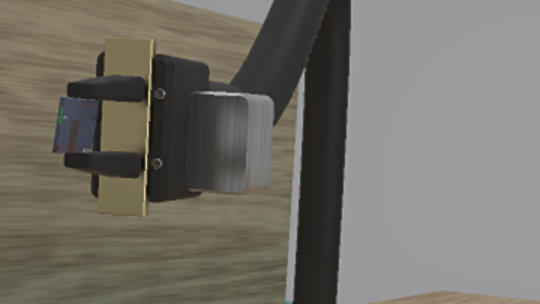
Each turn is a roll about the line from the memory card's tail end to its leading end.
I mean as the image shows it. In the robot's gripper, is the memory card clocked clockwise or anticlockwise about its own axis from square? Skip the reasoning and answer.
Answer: Clockwise
